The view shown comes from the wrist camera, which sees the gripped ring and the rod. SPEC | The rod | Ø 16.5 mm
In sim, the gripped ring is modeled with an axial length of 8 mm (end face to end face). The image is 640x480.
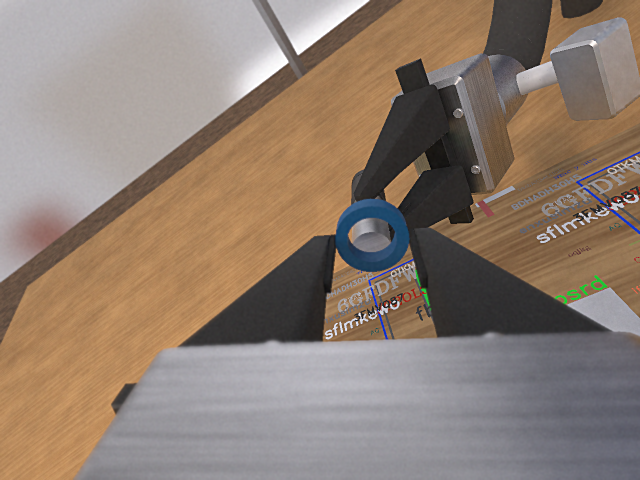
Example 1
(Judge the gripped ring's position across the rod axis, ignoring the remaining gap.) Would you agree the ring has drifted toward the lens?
Yes
